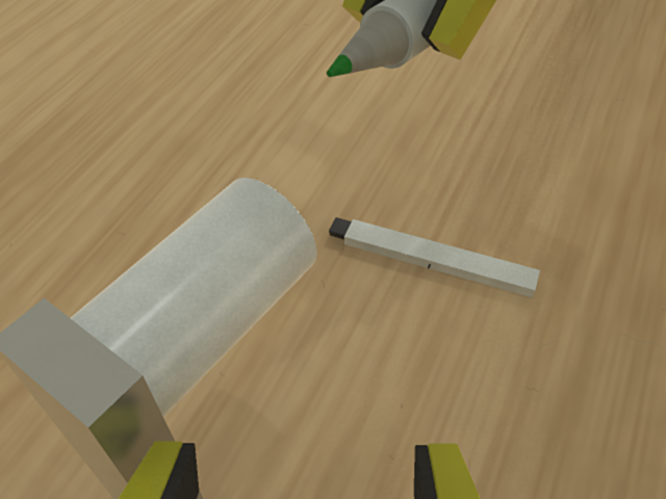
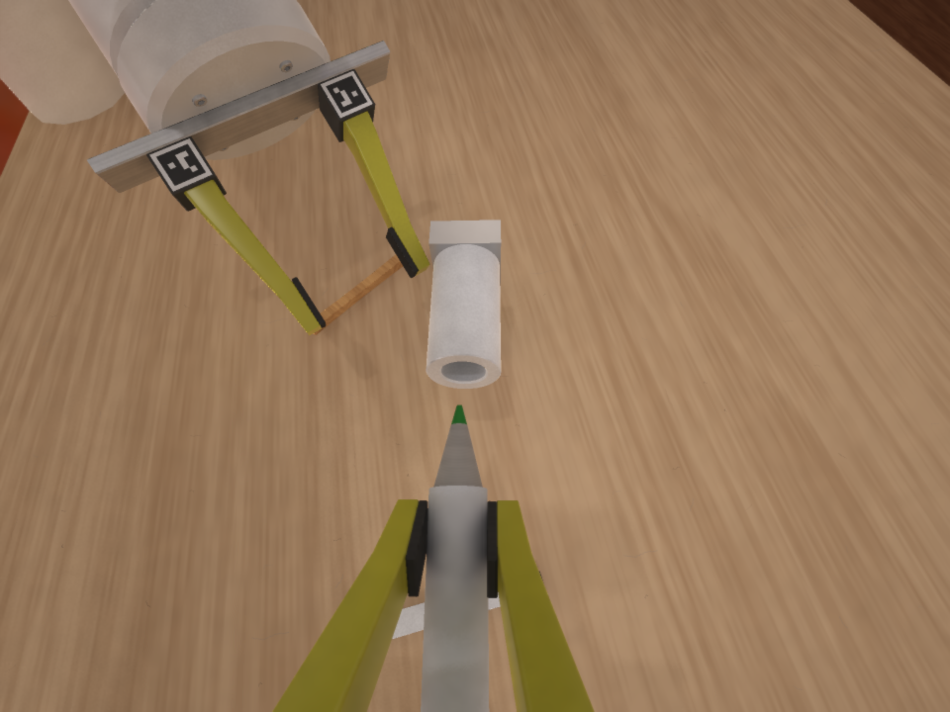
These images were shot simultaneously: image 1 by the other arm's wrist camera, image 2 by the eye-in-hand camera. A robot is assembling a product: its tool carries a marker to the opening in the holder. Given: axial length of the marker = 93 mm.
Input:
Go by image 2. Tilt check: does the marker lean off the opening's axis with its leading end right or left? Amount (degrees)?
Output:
1° left
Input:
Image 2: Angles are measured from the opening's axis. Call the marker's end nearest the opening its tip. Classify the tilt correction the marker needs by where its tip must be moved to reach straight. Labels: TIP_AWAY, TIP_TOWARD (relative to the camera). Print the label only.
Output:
TIP_AWAY
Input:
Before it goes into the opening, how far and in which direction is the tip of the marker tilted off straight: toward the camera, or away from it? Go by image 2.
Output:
7° toward the camera
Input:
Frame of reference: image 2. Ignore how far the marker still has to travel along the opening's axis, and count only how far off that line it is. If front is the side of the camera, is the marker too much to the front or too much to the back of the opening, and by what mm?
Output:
Too much to the front, 28 mm.
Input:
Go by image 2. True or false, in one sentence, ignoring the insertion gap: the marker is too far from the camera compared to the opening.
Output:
False, it is not too far from the camera.
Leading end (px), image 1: (328, 73)
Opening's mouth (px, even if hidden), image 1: (272, 224)
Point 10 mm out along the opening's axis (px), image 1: (299, 200)
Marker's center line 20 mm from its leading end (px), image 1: (378, 42)
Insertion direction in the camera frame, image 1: [-0.61, 0.62, -0.50]
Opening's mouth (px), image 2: (463, 373)
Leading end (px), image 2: (459, 405)
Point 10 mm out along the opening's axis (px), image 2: (462, 398)
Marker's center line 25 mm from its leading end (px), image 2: (458, 495)
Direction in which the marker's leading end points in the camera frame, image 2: [0.00, -0.93, 0.38]
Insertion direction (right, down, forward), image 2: [0.02, -0.87, 0.49]
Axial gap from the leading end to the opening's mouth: 25 mm
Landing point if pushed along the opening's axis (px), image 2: (461, 332)
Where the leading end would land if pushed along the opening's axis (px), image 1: (256, 132)
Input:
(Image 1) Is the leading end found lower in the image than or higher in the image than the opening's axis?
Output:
Higher
